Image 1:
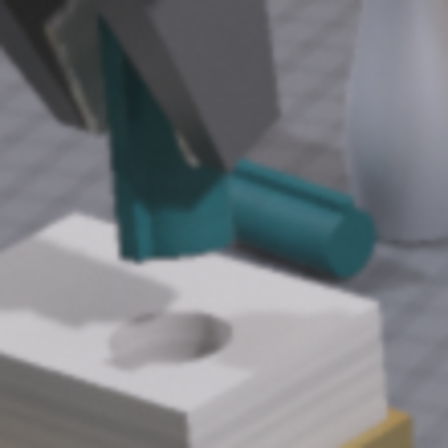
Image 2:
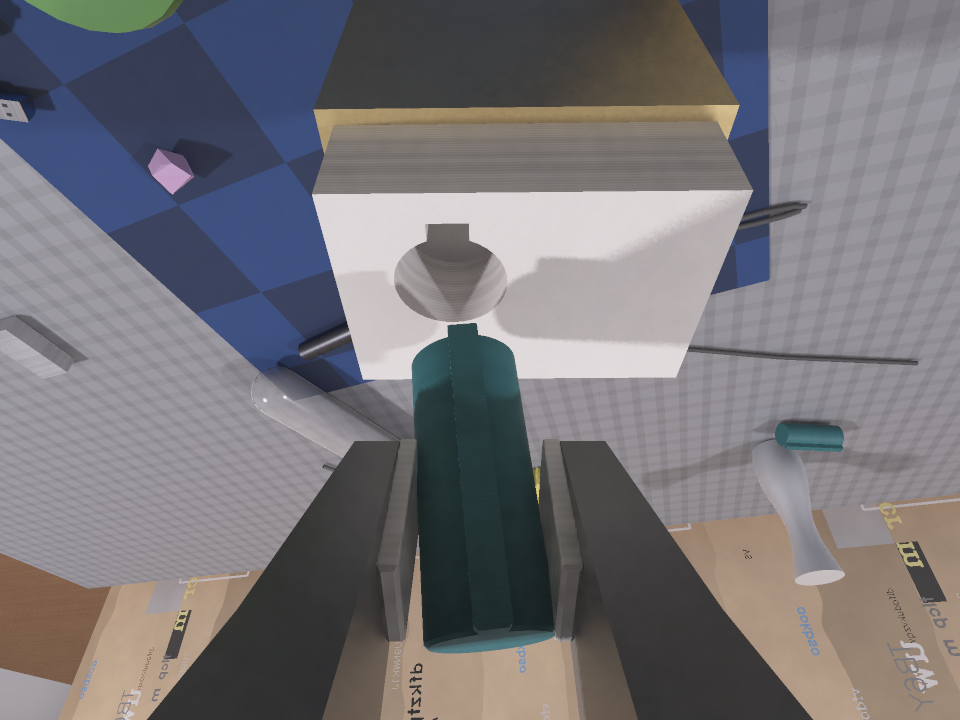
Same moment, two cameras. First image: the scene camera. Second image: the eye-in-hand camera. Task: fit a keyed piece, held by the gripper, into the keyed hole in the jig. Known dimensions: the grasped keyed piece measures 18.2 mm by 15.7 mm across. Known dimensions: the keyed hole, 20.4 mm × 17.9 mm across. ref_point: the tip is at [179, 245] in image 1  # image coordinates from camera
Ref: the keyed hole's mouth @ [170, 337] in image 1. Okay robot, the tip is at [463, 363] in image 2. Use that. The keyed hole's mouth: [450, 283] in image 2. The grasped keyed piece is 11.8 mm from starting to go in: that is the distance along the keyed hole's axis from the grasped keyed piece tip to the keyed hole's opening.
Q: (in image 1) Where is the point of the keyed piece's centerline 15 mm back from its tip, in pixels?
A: [171, 143]
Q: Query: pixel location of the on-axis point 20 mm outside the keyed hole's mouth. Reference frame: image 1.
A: [159, 209]
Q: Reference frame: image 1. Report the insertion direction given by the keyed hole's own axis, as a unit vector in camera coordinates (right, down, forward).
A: [0.06, 0.94, 0.34]
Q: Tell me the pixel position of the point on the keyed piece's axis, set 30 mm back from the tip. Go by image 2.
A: [483, 565]
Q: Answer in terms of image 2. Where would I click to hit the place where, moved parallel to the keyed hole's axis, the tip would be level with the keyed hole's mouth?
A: [464, 307]
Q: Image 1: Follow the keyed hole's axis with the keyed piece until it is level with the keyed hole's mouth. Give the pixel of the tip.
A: [186, 320]
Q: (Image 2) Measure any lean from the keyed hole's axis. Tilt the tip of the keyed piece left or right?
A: Right
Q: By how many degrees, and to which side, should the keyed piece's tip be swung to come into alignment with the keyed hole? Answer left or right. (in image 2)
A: 6 degrees, right
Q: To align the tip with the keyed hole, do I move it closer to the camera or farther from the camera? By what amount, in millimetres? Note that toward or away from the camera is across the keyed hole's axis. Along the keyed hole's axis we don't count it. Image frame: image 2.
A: closer, 5.4 mm
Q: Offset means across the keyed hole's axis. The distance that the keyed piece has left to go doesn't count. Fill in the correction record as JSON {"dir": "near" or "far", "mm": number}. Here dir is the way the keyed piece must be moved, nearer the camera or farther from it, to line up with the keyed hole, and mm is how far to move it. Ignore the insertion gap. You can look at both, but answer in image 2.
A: {"dir": "near", "mm": 5.4}
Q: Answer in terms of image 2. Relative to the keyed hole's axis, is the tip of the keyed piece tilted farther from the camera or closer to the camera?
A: closer
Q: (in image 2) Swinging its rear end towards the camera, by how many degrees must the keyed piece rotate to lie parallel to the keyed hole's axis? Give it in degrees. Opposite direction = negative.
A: +6
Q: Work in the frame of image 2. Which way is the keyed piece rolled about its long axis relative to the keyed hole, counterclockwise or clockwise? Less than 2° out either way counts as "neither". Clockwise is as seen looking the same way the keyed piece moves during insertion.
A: neither
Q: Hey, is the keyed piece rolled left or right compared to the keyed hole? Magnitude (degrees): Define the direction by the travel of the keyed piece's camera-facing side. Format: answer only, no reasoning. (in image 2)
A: right, 1°
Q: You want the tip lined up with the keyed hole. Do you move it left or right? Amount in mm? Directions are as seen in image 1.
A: left, 2.4 mm
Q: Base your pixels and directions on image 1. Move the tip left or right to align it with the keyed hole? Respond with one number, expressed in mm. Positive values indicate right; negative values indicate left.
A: -2.4
